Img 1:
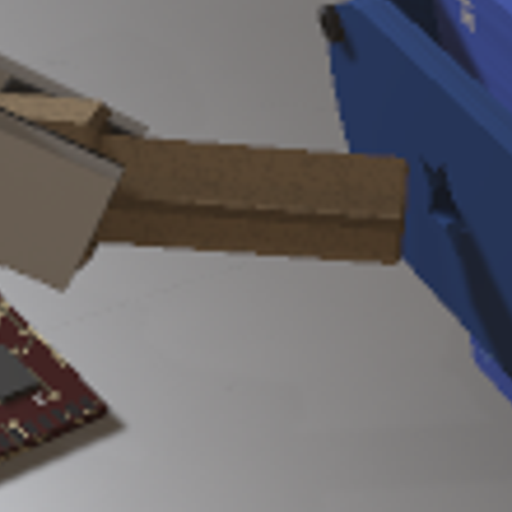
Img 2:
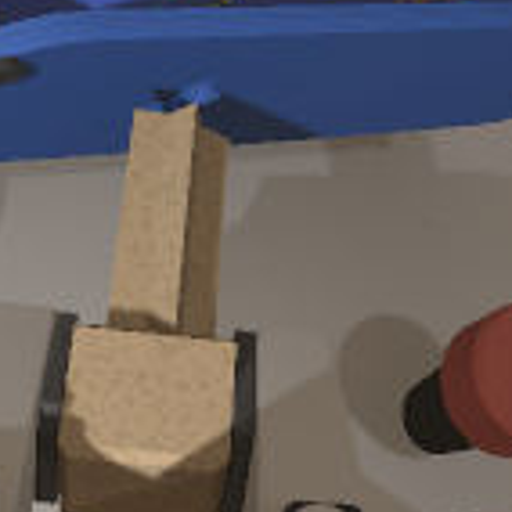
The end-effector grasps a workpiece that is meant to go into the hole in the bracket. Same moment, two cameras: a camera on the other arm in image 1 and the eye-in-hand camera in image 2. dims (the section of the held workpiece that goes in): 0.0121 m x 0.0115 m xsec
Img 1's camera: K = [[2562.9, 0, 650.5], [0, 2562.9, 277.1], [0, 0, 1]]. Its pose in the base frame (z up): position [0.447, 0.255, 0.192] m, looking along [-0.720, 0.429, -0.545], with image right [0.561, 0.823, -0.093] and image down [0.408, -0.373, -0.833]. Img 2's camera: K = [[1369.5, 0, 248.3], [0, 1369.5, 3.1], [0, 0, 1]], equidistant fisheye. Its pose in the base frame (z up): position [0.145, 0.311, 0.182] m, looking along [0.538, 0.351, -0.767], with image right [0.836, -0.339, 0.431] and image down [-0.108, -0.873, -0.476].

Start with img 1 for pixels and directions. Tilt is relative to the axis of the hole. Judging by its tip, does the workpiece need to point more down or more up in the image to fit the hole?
up
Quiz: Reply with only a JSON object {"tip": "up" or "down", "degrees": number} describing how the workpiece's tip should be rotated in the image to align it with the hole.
{"tip": "up", "degrees": 24}
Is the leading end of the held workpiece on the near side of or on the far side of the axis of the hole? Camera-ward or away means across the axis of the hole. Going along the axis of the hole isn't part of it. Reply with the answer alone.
Far side
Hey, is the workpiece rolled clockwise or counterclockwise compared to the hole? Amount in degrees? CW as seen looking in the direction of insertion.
18° counterclockwise
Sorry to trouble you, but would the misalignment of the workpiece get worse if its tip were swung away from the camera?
No
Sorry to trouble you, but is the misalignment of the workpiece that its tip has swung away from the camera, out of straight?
No
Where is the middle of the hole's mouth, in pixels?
[443, 203]
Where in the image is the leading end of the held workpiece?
[405, 208]
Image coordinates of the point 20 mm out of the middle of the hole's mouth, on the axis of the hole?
[276, 262]
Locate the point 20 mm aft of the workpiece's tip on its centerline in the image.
[223, 194]
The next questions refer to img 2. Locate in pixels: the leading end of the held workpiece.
[176, 130]
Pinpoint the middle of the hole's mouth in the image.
[180, 99]
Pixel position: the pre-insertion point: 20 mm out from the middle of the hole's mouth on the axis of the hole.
[220, 254]
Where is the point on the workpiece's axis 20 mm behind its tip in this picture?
[162, 265]
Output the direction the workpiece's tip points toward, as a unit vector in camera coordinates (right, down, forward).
[0.04, -0.68, 0.73]
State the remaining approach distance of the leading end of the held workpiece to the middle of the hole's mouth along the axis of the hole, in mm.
4.0 mm
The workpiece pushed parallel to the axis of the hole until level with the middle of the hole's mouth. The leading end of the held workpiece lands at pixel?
[168, 100]
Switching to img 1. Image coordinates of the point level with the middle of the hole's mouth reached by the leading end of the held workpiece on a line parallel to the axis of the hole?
[437, 197]
